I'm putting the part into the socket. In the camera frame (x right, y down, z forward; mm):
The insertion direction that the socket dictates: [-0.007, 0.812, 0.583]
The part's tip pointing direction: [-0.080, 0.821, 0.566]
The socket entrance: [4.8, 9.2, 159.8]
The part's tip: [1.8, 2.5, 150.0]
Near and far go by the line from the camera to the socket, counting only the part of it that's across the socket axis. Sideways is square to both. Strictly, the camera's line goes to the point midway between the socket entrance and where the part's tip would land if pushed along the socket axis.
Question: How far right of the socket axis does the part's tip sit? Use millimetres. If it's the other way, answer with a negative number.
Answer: -2.9
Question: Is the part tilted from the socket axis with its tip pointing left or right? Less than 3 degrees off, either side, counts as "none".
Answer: Left
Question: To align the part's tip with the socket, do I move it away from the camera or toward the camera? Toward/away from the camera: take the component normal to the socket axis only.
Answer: Away
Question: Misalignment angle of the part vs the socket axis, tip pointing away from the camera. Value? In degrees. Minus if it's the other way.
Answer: -1.2
